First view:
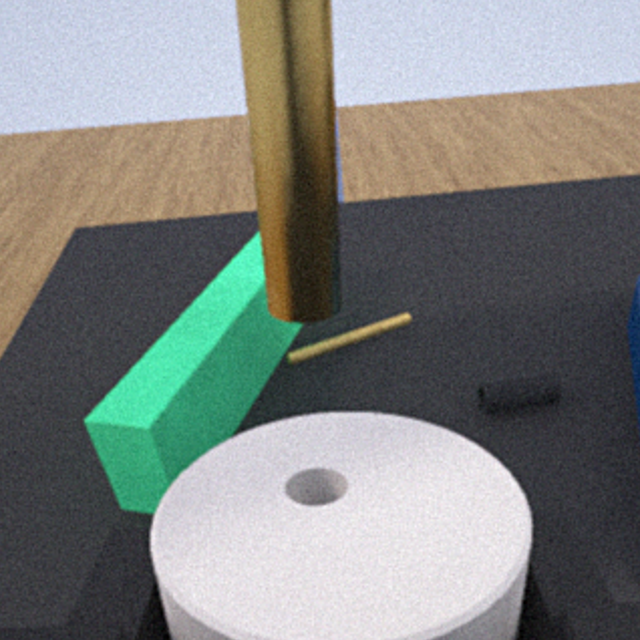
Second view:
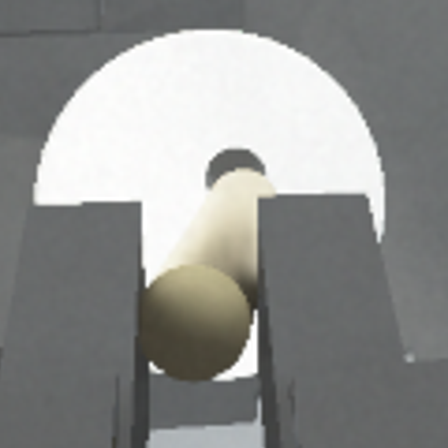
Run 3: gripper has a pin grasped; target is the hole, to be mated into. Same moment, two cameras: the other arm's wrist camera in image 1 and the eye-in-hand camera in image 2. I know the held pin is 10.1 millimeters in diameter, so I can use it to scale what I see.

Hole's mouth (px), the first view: (316, 486)
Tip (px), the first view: (305, 306)
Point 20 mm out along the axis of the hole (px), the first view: (310, 374)
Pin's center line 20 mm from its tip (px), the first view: (294, 152)
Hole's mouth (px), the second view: (236, 178)
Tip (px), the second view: (243, 205)
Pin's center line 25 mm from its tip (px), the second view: (229, 238)
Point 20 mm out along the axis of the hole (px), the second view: (240, 195)
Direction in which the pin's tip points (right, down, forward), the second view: [0.04, 0.01, 1.00]
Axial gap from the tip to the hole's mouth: 30.5 mm
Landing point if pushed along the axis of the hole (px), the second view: (236, 177)
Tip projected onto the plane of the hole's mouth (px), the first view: (316, 486)
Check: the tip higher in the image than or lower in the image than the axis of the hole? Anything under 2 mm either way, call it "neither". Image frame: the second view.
neither
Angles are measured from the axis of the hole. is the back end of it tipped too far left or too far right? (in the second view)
left
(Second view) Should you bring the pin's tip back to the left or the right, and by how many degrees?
The left, 6°
